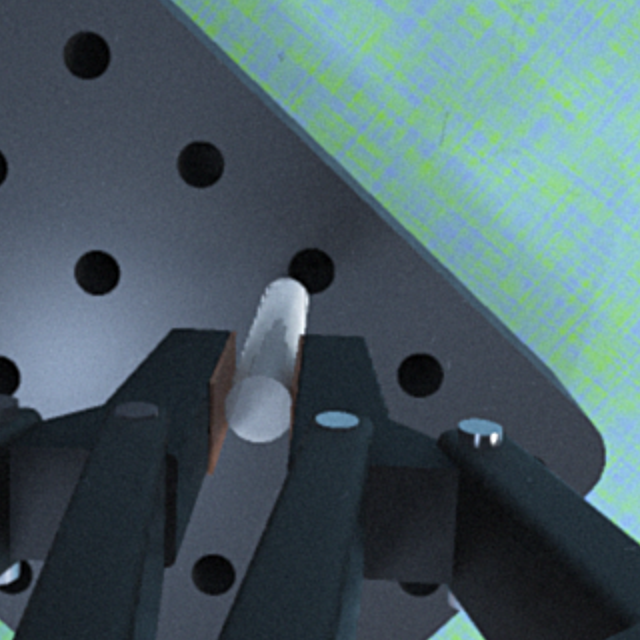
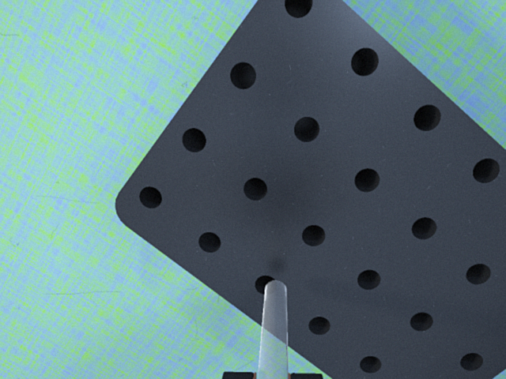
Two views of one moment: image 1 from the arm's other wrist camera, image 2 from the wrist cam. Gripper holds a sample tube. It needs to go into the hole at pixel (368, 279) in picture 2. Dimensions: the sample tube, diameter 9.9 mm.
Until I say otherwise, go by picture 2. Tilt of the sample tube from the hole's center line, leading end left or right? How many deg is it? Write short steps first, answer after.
Leading end at (275, 288)
50 mm back along its center line: (273, 373)
If it were straight, that would be at (273, 373)
The difference has a component of 0.0 px right
At about 3.03 px/mm, that's 0.0 / 3.03 = 0.0 mm
Its rear end leans asin(0.0 / 50) = 0° that way
Final answer: 0°

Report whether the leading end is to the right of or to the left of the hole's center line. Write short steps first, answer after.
Leading end at (275, 288), hole at (368, 279)
Gap along the axis ≈ 10.6 mm
Pushed straight in, it lands at (276, 277)
Its miss has a component of 90.3 px left
Scale that way ≈ 2.1 px/mm
Offset = 90.3 / 2.1 = 43.0 mm
Final answer: Left
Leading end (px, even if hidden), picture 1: (285, 299)
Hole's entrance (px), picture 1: (97, 273)
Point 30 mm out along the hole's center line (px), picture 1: (58, 302)
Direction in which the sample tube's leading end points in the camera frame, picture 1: [0.04, -0.14, 0.99]
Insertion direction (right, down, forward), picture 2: [0.08, -0.29, 0.96]
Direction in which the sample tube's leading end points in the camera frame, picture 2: [0.08, -0.29, 0.96]
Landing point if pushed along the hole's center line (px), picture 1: (287, 289)

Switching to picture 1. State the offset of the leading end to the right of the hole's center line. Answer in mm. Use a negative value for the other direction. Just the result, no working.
43.9
